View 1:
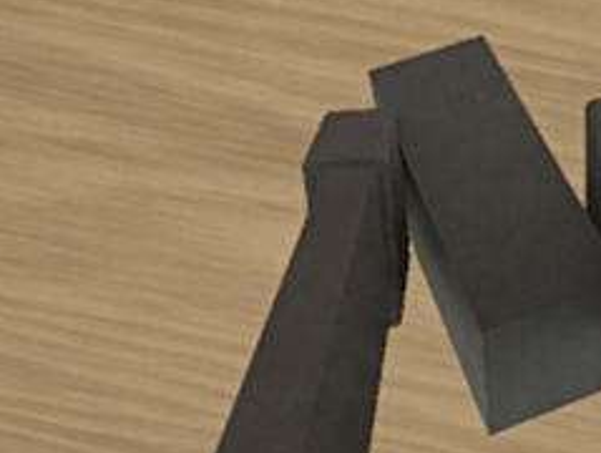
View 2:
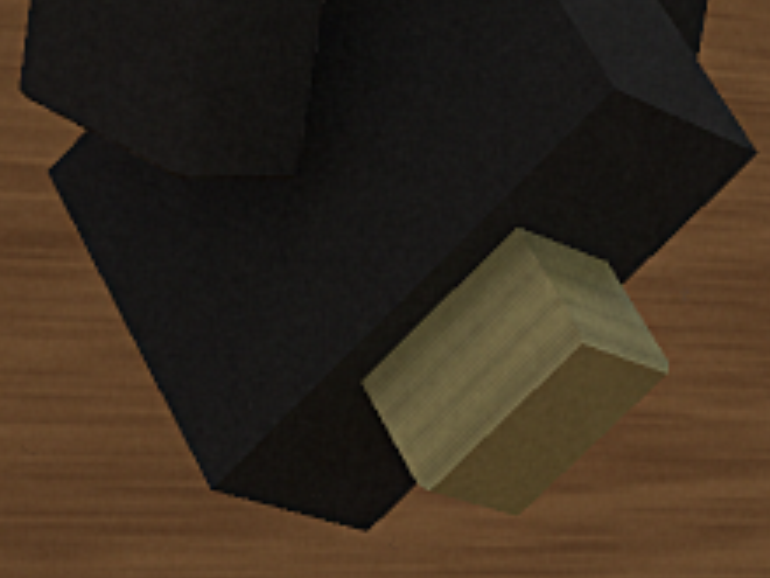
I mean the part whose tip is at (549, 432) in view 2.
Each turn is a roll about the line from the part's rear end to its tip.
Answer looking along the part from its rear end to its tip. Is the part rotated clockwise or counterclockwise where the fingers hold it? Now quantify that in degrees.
counterclockwise, 20 degrees
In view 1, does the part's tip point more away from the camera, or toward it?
away
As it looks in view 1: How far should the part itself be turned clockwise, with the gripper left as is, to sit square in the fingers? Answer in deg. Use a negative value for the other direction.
+20
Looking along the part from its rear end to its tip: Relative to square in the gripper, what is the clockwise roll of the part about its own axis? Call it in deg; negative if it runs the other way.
-20
